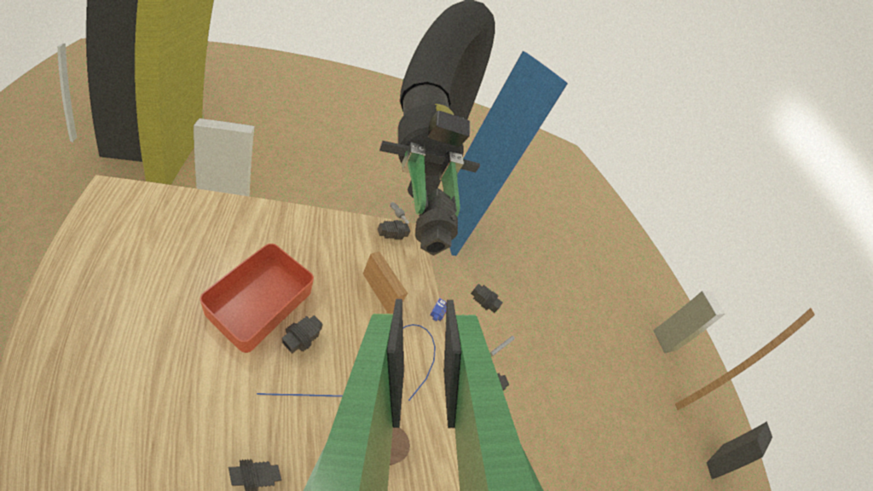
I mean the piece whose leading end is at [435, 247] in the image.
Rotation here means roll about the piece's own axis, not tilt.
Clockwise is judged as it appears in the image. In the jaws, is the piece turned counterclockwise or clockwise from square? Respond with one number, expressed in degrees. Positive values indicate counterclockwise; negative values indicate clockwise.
-23

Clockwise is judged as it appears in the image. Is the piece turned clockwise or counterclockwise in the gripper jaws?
clockwise

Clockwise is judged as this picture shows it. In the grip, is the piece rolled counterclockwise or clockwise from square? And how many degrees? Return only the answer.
23 deg clockwise

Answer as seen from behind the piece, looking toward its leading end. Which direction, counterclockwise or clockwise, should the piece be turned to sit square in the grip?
clockwise
